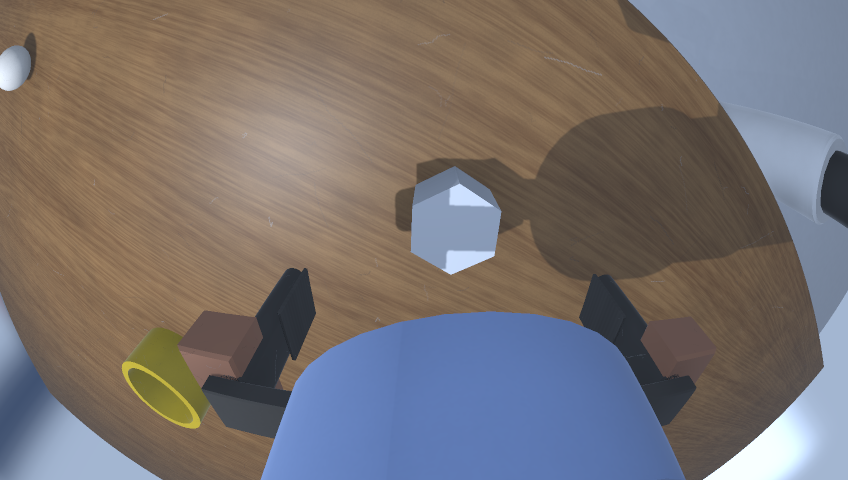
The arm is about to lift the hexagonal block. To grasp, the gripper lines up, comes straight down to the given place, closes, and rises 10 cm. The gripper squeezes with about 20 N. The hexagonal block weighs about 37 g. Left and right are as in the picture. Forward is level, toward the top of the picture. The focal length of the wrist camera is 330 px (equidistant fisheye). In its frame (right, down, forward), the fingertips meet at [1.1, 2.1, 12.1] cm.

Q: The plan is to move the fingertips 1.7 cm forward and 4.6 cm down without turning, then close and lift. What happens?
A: It's held firmly, and lifts cleanly.

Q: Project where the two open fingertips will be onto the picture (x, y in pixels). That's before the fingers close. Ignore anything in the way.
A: [336, 207] and [556, 213]

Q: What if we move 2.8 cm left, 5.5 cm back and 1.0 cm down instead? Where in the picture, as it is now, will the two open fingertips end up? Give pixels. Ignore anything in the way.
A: [288, 363] and [497, 374]

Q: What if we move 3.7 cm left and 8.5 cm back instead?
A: [283, 407] and [475, 421]

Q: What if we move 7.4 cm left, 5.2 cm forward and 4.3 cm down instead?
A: [198, 148] and [405, 136]
